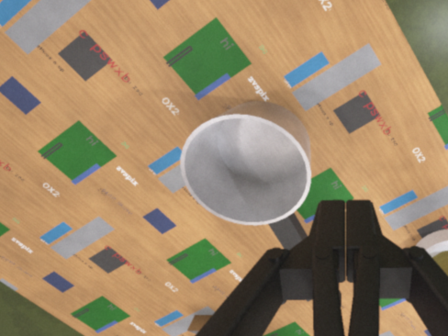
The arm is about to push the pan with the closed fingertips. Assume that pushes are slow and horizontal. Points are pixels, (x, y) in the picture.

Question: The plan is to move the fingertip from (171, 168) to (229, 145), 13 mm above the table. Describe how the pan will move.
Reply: It slides, and turns clockwise by about 30° (seen from above).
